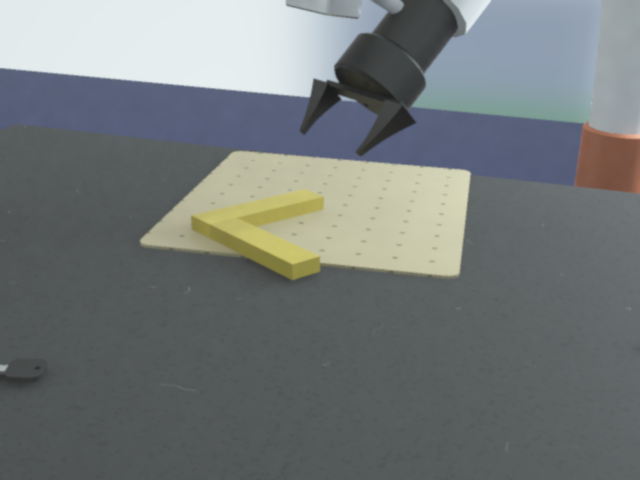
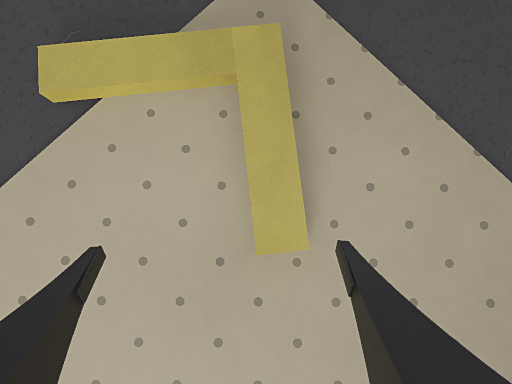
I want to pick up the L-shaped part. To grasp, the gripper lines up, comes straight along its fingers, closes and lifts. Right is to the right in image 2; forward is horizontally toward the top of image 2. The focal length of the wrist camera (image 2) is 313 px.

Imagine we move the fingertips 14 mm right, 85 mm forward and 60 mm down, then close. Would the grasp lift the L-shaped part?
Yes.

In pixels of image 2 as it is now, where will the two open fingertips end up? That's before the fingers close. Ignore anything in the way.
(187, 92) and (328, 90)

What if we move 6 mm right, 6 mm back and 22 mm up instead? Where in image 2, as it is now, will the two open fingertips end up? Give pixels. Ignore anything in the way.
(88, 276) and (379, 269)

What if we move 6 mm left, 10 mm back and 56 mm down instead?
(142, 263) and (297, 259)

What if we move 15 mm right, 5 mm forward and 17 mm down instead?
(161, 236) and (360, 232)
